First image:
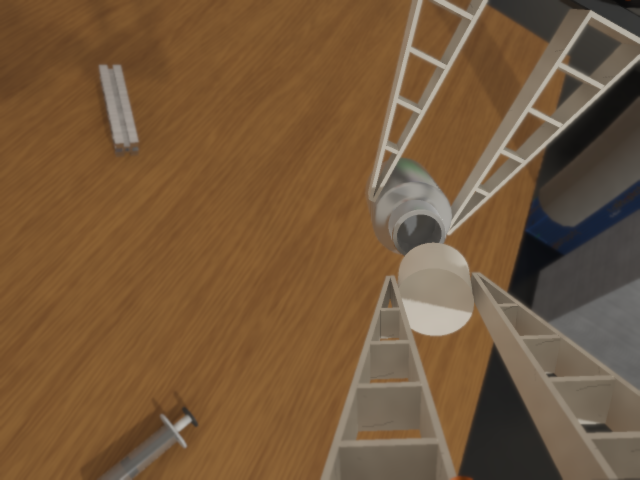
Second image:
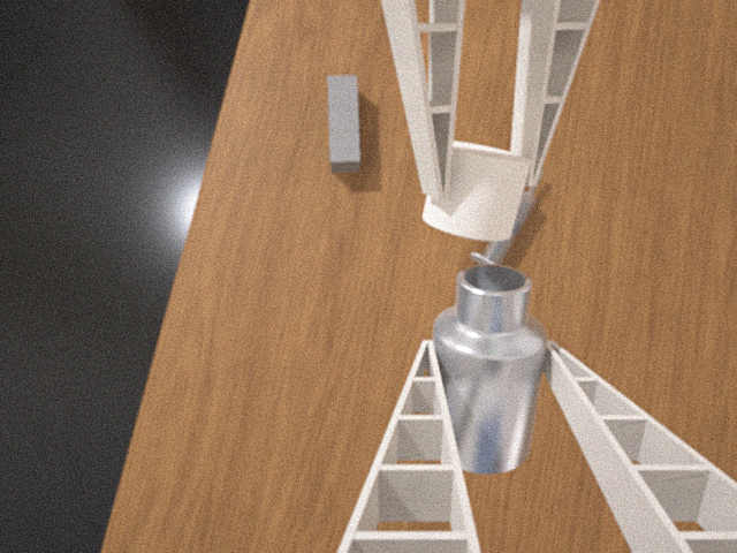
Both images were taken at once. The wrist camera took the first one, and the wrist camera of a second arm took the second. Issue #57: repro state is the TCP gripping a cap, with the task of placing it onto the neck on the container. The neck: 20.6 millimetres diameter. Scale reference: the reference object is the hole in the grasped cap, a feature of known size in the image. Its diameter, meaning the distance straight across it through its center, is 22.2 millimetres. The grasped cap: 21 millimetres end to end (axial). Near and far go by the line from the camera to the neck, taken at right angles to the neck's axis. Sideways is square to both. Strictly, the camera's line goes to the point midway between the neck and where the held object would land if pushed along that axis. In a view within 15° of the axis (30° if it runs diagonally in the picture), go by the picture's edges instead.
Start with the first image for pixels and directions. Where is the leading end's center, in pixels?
(433,273)
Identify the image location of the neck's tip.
(419,235)
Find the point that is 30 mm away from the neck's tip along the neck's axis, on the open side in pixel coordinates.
(435,271)
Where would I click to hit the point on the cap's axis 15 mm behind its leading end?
(433,293)
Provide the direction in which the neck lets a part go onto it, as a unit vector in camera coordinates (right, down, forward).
[0.00, -0.40, 0.92]
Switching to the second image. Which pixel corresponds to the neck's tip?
(494,278)
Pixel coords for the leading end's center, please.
(466,226)
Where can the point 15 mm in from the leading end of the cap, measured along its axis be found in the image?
(479,173)
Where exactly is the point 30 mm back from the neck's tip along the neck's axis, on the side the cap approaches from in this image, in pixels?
(505,171)
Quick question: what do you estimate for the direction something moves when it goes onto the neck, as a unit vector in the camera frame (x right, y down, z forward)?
[0.00, 0.91, 0.42]
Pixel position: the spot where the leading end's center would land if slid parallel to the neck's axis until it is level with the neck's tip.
(463,266)
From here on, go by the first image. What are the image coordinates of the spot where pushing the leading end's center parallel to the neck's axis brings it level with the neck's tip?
(426,259)
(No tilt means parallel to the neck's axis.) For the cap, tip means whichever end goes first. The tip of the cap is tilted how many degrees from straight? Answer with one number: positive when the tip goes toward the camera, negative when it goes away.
-5°
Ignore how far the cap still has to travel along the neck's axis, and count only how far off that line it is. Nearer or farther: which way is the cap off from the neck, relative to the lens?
Farther
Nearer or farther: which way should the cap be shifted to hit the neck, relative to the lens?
Nearer
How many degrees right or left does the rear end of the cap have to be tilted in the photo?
10° right.
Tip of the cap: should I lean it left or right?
Left.
